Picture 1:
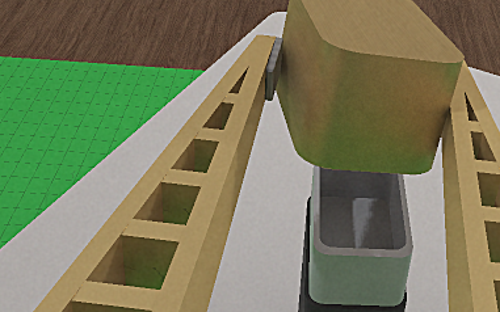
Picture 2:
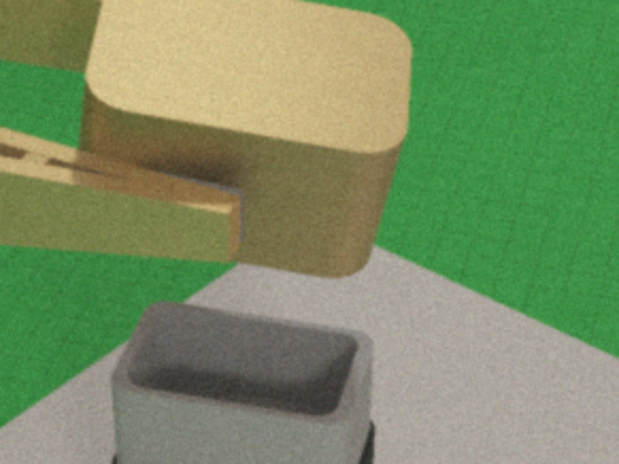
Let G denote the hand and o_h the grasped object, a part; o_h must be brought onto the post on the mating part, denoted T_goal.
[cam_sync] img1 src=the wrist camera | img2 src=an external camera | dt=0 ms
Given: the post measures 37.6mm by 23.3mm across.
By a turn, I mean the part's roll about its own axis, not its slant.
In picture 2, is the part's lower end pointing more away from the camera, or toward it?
away
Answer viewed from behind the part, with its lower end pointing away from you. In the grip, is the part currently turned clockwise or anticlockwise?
anticlockwise
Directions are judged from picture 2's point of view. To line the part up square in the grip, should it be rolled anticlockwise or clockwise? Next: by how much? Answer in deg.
clockwise, 17 degrees
